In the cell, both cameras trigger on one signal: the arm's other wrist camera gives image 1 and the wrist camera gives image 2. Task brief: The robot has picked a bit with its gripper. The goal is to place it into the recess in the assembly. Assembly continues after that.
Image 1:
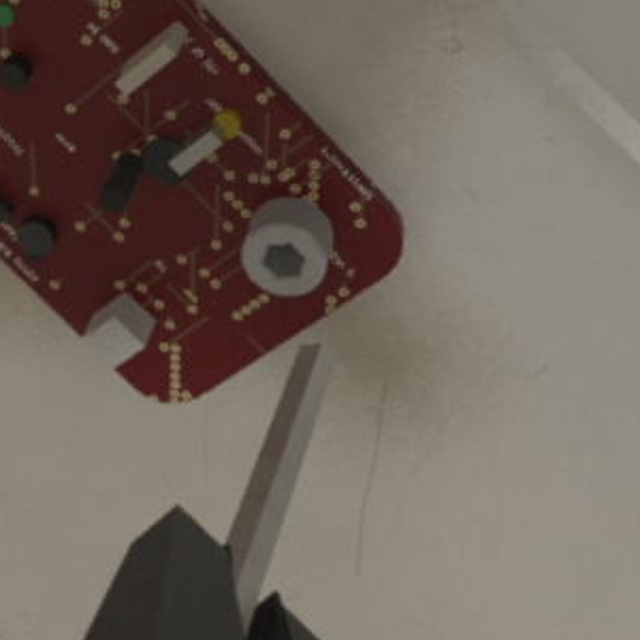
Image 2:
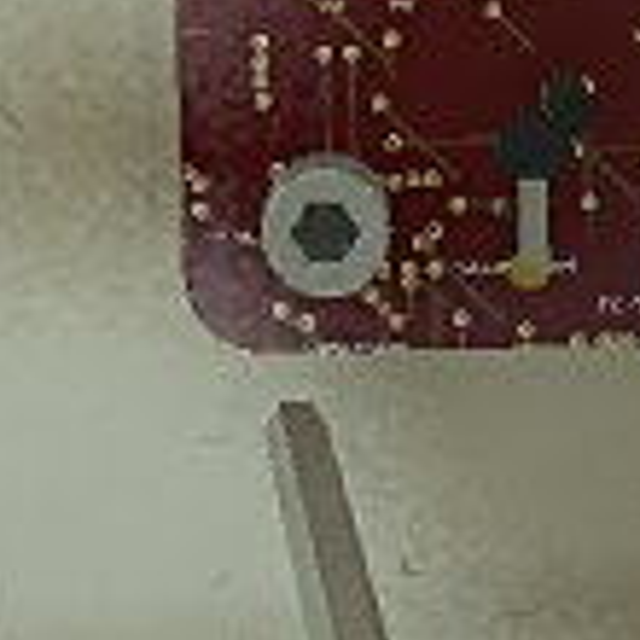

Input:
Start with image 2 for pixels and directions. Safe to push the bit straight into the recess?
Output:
Not yet. Tilt the bit's back end 8° to the left and 3° toward the viewer, pivoting on its tip. Shift the bit 1.0 mm to the right and 8.2 mm toward the viewer. Then push it straight in.
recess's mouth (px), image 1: (283, 261)
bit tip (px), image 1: (315, 359)
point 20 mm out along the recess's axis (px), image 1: (253, 365)
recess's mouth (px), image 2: (325, 234)
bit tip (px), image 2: (294, 426)
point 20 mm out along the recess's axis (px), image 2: (320, 303)
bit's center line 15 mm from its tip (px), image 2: (317, 516)
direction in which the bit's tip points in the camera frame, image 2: [-0.12, -0.15, 0.98]
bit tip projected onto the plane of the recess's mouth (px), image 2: (304, 333)
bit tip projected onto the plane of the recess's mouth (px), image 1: (342, 239)
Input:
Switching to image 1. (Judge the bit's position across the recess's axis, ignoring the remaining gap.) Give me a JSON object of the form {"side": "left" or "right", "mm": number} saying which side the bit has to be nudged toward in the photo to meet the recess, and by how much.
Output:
{"side": "left", "mm": 6.2}
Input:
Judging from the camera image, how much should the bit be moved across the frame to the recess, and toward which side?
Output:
6.2 mm toward the left
